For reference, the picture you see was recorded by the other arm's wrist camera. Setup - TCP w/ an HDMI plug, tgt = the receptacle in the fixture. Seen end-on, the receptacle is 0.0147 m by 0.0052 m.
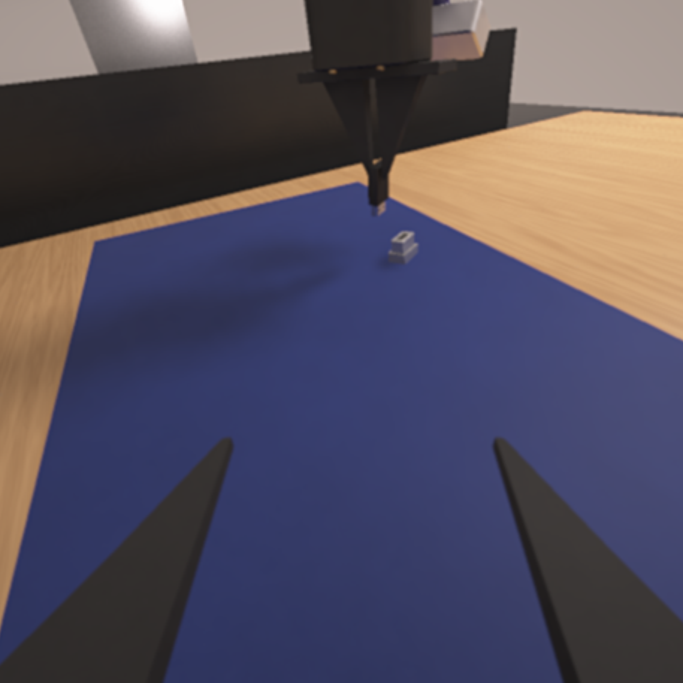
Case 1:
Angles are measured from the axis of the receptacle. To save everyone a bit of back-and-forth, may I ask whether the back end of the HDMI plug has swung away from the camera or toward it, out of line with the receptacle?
Toward

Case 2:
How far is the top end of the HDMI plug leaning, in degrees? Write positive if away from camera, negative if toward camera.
-9°

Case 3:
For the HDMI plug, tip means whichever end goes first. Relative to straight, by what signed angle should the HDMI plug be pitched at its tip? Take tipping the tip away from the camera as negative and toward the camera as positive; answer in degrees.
+9°

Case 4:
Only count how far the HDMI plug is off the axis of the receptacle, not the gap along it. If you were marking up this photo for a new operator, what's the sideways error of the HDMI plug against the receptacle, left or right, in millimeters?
Left, 17.2 mm

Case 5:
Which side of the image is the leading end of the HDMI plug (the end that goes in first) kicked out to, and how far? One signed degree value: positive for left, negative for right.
4°

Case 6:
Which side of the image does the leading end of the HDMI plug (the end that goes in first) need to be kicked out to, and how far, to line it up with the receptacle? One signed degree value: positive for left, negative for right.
-4°

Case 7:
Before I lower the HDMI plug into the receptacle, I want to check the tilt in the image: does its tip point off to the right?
No
